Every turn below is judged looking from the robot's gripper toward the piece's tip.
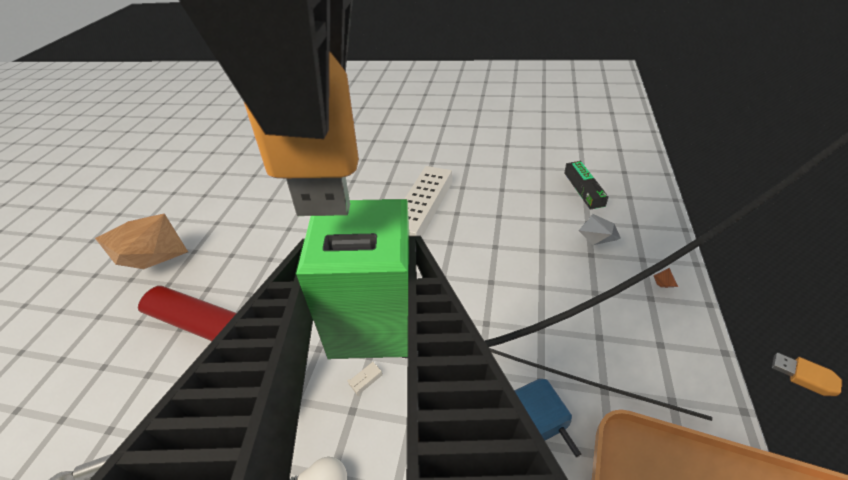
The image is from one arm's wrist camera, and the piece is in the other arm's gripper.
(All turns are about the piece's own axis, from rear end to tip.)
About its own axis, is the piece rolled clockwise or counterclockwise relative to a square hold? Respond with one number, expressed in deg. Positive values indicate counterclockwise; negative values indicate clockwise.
5
